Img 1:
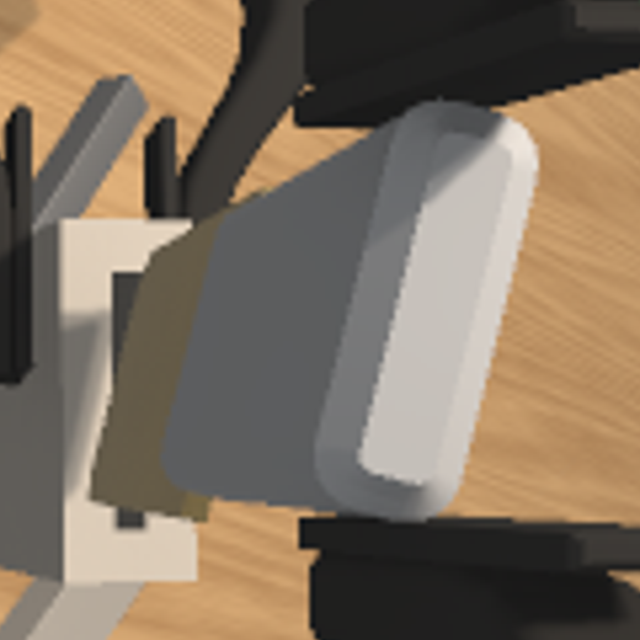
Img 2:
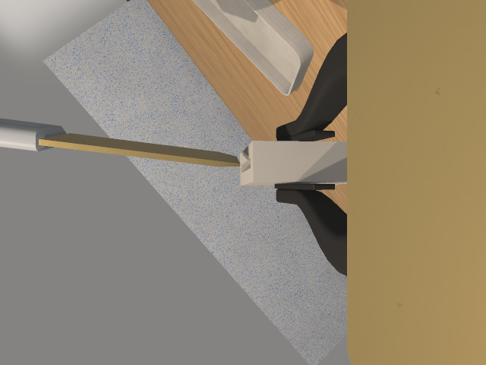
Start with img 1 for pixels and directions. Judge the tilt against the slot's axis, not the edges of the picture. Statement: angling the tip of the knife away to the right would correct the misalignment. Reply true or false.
false

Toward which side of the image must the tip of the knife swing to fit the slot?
Left

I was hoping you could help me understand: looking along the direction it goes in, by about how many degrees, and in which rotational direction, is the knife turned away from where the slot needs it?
15° clockwise

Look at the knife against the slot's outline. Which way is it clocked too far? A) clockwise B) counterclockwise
A

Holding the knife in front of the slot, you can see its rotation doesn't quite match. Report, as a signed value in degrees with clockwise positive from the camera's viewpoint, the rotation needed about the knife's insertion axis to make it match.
-15 degrees

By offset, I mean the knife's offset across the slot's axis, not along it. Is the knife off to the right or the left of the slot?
It's off to the left.

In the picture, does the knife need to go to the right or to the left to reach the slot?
It needs to go to the right.

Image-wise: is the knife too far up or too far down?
Too far up

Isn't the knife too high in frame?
Yes

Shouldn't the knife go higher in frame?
No

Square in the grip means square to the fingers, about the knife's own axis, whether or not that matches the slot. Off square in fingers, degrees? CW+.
+15°

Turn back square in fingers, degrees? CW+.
-15°

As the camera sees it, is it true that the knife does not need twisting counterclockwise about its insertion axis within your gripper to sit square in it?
No
